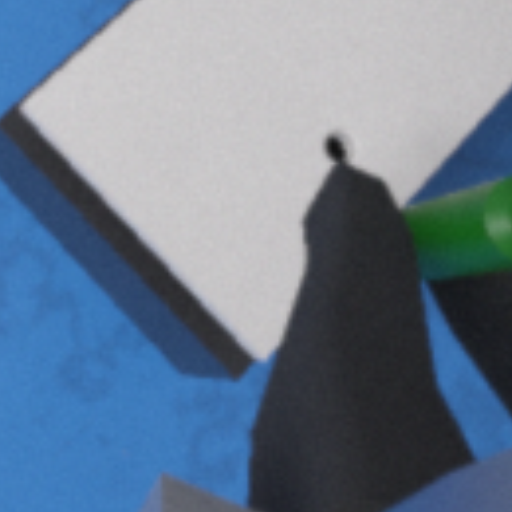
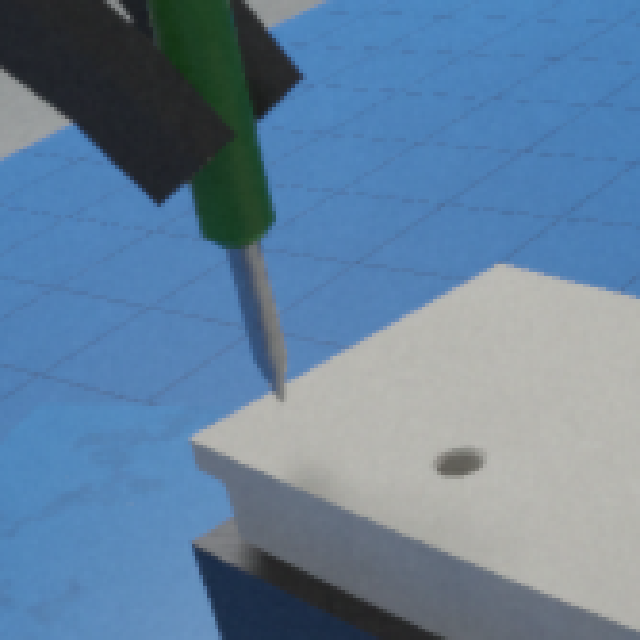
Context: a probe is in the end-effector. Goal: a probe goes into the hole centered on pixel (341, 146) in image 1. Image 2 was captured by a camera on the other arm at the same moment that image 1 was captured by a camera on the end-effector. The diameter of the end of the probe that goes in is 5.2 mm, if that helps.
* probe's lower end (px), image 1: [305, 266]
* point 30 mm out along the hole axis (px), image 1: [405, 116]
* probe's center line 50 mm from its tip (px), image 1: [424, 241]
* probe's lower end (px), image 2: [282, 402]
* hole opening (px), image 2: [460, 461]
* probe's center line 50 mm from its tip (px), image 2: [207, 90]
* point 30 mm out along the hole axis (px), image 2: [420, 276]
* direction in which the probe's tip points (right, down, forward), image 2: [0.13, 0.94, 0.31]
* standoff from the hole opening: 7.5 mm
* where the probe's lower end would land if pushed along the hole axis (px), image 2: [293, 444]
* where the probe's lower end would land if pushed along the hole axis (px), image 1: [292, 269]
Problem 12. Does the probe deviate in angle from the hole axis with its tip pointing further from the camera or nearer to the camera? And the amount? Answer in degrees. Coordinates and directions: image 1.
0°
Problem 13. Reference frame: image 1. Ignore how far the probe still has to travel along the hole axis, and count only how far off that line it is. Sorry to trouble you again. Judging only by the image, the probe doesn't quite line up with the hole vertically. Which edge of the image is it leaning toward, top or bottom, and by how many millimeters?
Bottom, 20.3 mm
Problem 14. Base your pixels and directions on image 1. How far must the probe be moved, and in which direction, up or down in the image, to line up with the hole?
20.3 mm up
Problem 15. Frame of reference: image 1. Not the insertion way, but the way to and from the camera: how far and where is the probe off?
20.7 mm too close to the camera
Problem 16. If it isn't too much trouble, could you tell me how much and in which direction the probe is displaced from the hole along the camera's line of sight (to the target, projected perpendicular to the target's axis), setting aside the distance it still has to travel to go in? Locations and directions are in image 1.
20.7 mm toward the camera
